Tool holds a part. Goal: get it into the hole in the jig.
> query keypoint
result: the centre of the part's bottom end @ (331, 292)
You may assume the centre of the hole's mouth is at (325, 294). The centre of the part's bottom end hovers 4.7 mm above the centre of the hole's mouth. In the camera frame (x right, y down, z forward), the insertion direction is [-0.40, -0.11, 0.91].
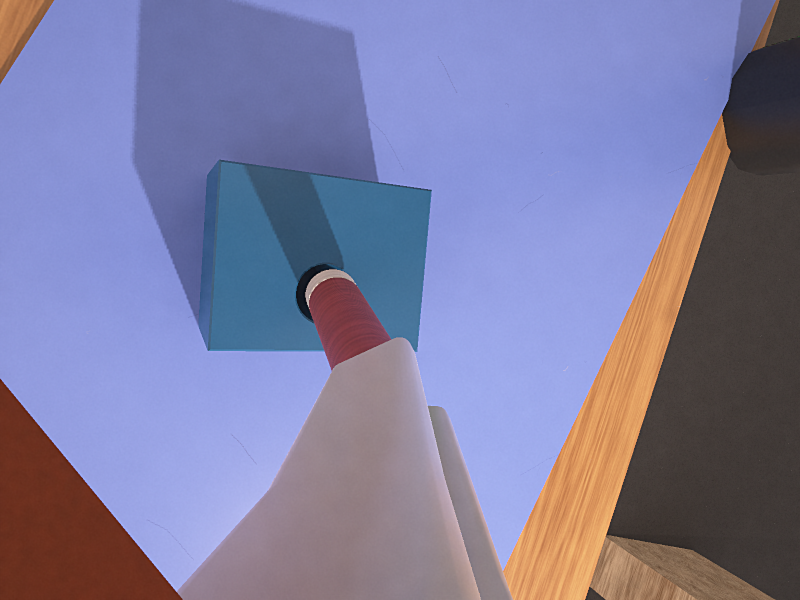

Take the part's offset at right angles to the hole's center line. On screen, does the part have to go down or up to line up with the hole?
Down
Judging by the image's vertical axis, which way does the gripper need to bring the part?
Down
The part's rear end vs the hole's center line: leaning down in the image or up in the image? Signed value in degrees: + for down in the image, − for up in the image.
16
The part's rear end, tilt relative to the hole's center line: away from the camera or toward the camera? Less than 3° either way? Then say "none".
none
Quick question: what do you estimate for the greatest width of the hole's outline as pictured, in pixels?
60 px
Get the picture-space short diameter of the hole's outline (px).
57 px
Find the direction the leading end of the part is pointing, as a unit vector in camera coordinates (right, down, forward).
[-0.28, -0.35, 0.89]
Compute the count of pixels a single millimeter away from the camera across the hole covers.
3.0
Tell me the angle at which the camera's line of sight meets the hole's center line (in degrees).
17°
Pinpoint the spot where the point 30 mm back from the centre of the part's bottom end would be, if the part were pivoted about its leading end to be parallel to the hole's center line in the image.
(363, 304)
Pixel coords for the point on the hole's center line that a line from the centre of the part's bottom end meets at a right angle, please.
(330, 295)
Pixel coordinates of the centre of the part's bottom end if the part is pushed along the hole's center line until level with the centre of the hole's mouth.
(326, 291)
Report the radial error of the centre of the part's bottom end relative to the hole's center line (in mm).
0.9 mm
